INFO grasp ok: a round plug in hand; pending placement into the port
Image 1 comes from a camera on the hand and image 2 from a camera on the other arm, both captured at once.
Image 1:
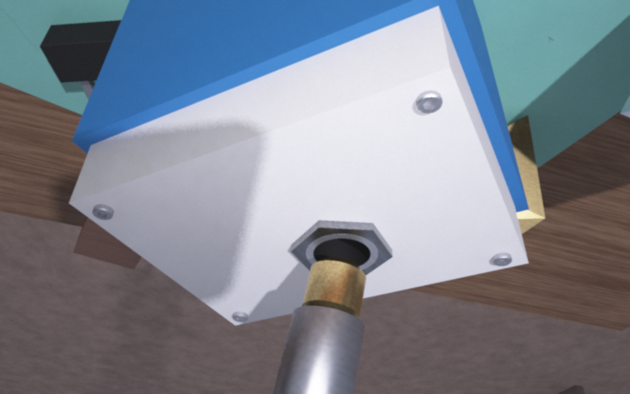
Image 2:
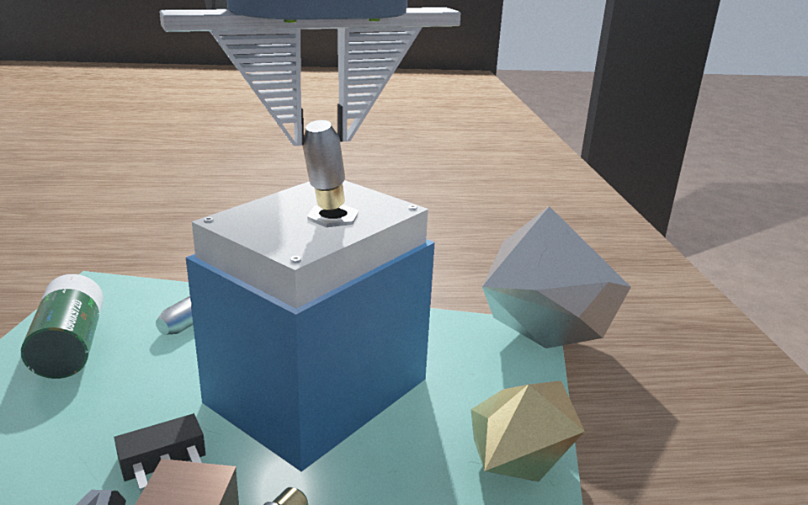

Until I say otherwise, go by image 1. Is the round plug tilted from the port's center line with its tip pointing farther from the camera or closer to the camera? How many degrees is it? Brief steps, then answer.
If it were straight, the round plug would be seen about 59° from end-on
It's seen about 65° from end-on
Its rear end leans 65 - 59 = 6° farther from the camera, so its tip points closer to the camera
Answer: Closer, 6 deg
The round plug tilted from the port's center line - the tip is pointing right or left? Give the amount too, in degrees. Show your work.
Tip at [340, 266]
20 mm back along its center line: [323, 346]
If it were straight, that would be at [339, 344]
The difference has a component of 16.7 px left
At about 4.51 px/mm, that's 16.7 / 4.51 = 3.7 mm
Its rear end leans asin(3.7 / 20) = 11° that way, so its tip points right
Answer: Right, 11 deg
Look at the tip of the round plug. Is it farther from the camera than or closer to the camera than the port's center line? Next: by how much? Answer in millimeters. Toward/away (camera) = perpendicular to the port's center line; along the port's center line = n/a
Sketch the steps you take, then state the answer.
Image 1: tip at [340, 266], port at [341, 254]
Image 2: tip at [331, 205], port at [333, 213]
Let g be the gap along the axis, d the offset away from image 1's camera, and s the offset to the right in image 1
s ≈ -0.5 mm
In image 1 it looks 2.8 mm out along the axis: 0.84 g + 0.54 d = 2.8
In image 2 it looks 3.7 mm out along the axis: 0.92 g - 0.37 d + 0.14 s = 3.7
Solving: g = 3.8 mm, d = -0.7 mm
Answer: Closer, 0.7 mm
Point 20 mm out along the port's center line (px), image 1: [341, 329]
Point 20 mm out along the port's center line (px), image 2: [333, 173]
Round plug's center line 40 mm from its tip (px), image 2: [318, 128]
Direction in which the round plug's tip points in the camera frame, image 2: [0.08, 0.80, 0.59]
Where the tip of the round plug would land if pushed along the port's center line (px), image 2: [331, 212]
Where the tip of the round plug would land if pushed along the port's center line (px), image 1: [340, 252]
